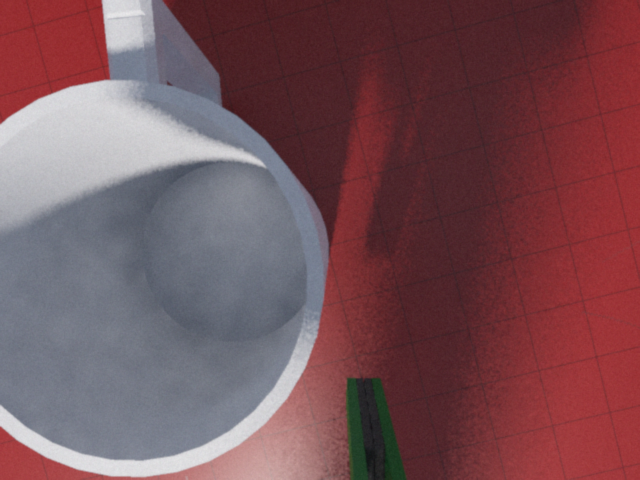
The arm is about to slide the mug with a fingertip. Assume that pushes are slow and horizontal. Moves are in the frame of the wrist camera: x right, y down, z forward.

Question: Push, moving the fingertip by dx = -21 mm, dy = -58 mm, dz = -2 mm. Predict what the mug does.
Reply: It slides, and turns counterclockwise by about 30° (seen from above).

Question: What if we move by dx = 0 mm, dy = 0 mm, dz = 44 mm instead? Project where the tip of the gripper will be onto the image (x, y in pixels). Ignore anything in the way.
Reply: (352, 353)

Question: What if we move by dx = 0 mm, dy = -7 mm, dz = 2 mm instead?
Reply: (362, 367)
